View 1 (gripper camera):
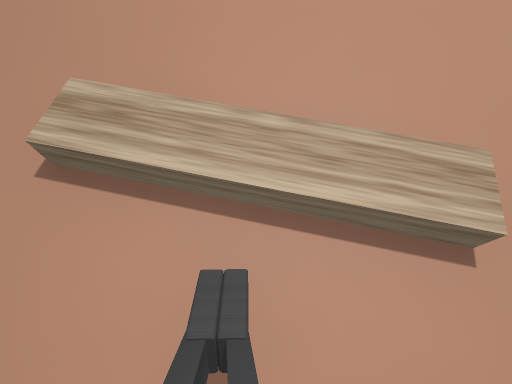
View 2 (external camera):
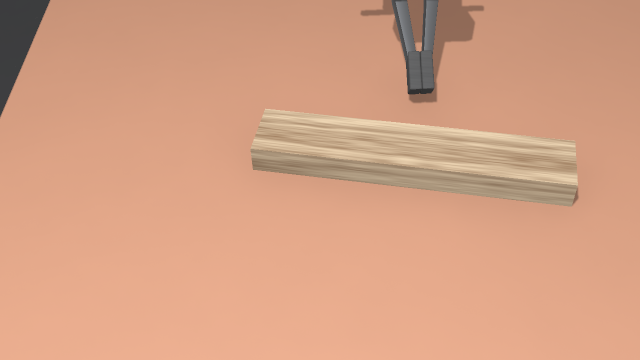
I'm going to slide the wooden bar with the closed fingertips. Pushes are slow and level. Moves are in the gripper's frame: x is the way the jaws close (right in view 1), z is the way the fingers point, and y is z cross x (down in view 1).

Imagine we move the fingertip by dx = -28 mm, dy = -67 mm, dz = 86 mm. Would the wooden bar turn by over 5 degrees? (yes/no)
yes
